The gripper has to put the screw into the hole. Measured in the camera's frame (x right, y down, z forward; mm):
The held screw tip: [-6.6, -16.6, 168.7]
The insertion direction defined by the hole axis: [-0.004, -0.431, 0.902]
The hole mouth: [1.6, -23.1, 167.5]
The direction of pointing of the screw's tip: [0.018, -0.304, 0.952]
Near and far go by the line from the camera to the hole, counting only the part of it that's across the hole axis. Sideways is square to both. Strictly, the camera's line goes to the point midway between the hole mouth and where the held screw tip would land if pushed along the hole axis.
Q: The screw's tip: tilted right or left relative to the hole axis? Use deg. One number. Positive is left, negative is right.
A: -1.5

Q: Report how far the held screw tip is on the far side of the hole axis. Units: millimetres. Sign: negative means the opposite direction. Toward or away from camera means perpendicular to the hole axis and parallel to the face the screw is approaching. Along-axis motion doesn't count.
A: 7

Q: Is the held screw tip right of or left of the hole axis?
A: left

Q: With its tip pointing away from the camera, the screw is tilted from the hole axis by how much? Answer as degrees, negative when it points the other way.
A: 7.8
